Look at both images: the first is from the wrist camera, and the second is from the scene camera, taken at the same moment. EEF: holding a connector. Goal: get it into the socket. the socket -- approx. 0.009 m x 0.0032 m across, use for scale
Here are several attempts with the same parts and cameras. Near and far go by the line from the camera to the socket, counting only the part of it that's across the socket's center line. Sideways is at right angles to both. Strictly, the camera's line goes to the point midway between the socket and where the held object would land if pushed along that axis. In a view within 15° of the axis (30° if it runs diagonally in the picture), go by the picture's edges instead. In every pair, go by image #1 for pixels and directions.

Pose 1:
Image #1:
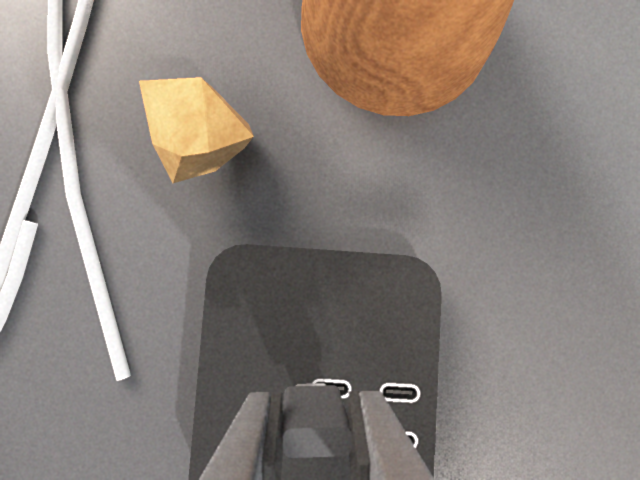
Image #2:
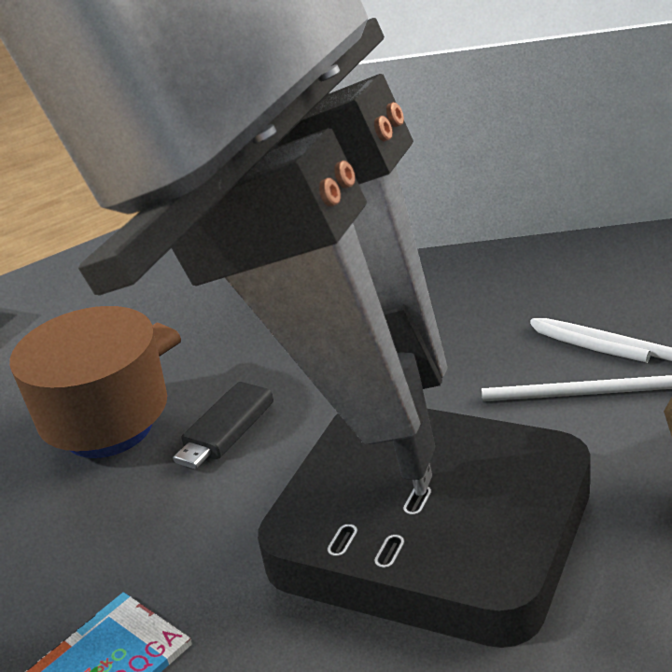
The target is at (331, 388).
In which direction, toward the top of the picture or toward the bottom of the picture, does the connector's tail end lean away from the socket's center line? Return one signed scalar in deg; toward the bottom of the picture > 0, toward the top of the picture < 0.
5
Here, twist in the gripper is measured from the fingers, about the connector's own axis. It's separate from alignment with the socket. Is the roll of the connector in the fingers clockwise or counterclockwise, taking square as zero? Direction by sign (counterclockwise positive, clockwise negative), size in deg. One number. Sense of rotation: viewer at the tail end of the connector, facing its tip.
0

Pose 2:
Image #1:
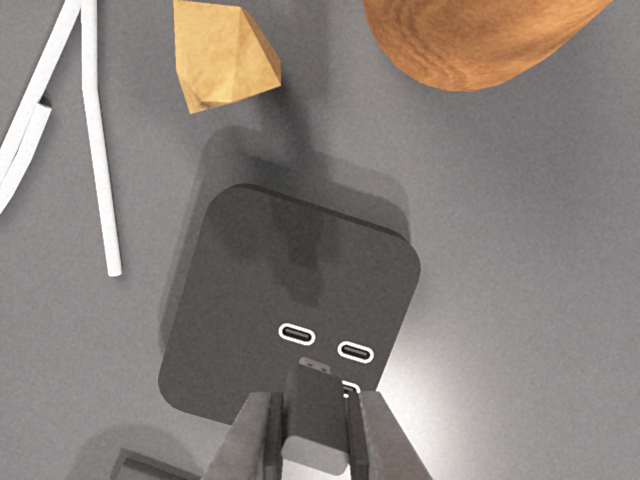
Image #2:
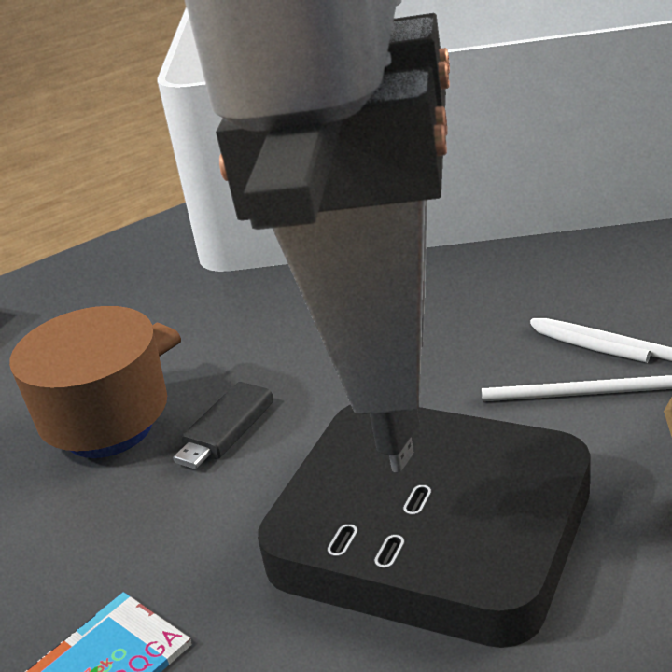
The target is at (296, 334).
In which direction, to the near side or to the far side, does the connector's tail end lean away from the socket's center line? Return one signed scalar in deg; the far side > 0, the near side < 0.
2
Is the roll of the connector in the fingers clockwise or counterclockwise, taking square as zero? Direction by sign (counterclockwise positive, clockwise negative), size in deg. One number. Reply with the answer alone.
-22

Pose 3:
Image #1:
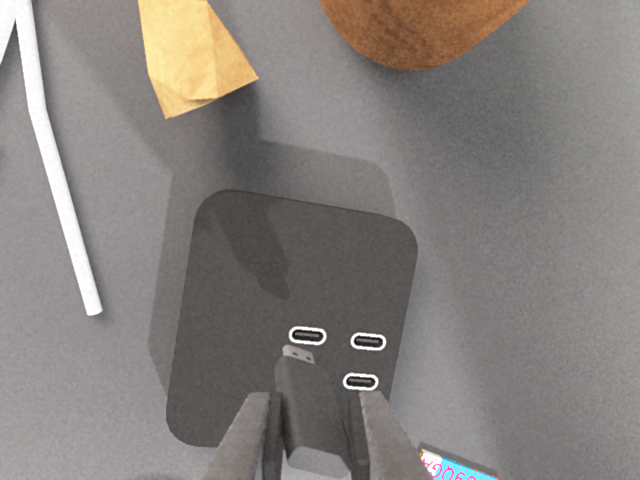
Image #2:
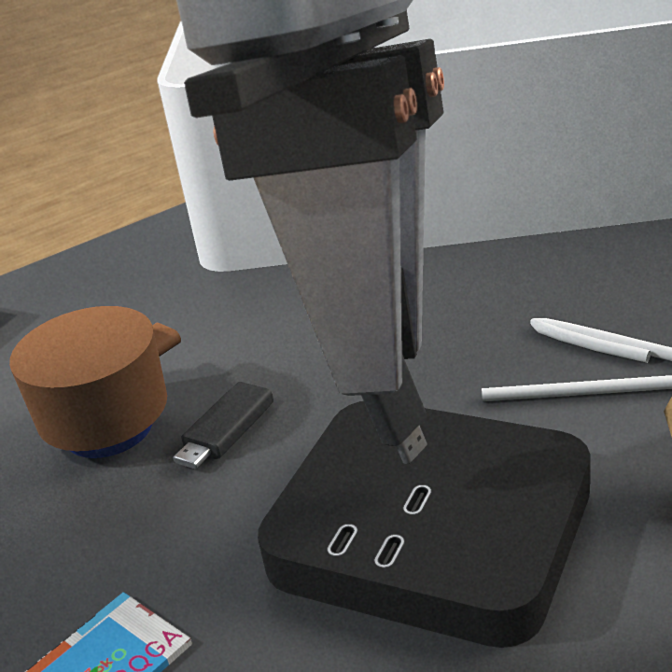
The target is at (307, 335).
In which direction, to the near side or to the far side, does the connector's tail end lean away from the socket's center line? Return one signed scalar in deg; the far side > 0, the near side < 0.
12
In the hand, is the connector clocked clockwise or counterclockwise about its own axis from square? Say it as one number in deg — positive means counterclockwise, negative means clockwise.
-28

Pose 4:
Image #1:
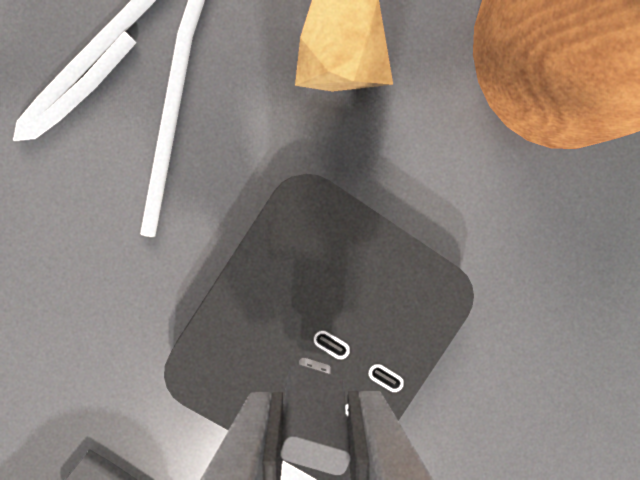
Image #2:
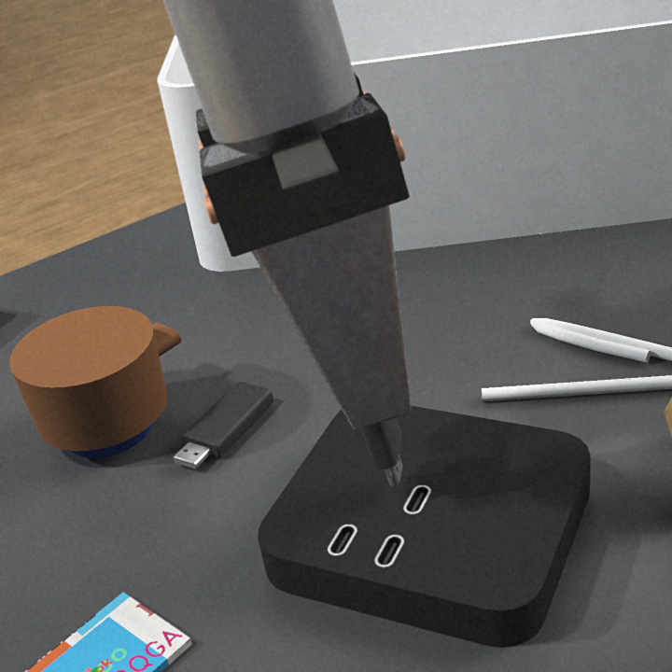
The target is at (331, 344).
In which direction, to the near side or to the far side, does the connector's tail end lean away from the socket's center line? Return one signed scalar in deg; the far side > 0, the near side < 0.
6
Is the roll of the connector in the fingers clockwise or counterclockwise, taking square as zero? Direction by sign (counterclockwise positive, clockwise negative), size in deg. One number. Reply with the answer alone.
-19

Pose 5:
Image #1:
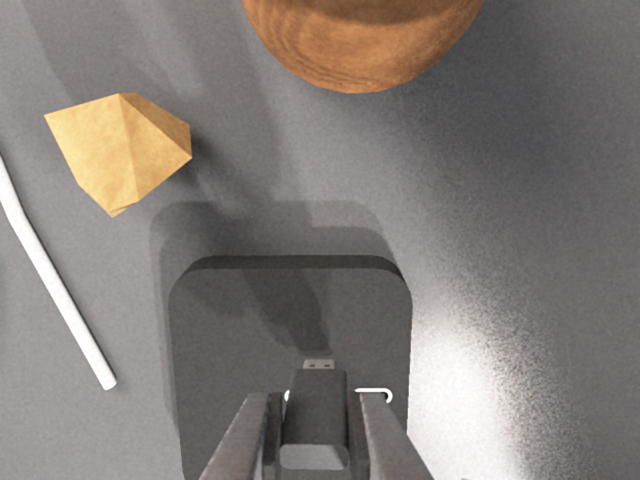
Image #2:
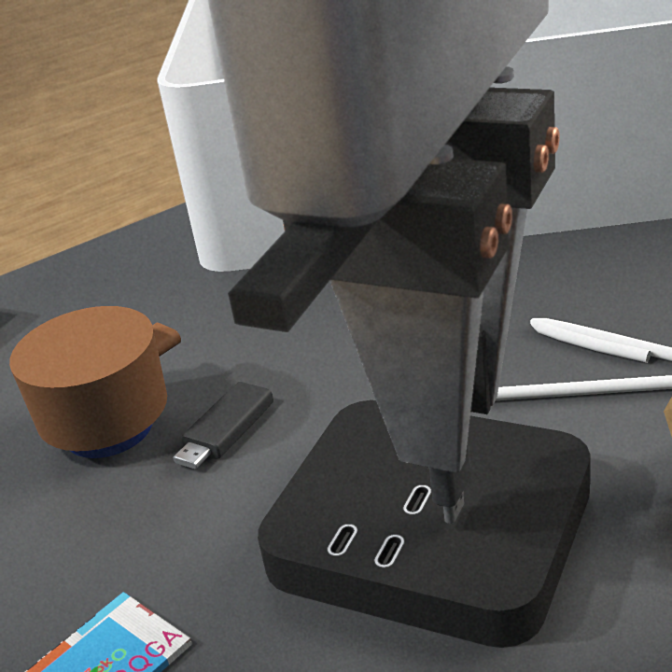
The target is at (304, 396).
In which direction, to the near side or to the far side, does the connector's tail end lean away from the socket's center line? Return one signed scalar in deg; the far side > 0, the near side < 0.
1
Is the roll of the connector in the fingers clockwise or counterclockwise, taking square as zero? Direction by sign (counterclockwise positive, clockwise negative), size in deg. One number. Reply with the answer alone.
0
